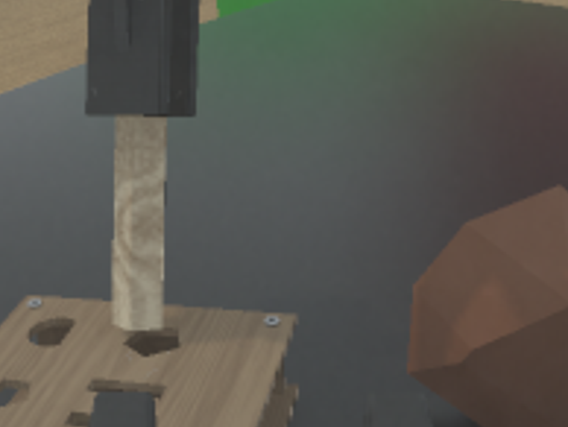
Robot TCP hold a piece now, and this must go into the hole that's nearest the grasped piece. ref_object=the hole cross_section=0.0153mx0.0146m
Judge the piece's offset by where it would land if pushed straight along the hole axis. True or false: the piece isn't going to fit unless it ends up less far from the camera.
True
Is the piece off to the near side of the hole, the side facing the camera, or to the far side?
far
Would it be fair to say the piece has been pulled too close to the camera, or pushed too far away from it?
pushed
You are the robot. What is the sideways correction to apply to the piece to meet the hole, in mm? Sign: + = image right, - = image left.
+3.1 mm
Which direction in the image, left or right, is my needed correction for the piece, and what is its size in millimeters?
Right, 3.1 mm
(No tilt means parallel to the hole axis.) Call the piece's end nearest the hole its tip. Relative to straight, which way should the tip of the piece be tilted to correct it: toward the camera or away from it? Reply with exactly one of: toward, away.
away
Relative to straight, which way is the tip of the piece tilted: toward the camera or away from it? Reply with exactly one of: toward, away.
toward
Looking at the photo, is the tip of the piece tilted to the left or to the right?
To the left.
